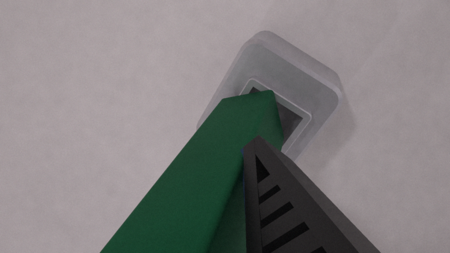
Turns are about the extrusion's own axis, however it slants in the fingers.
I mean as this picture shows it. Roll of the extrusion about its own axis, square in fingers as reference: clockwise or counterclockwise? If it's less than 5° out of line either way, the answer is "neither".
clockwise
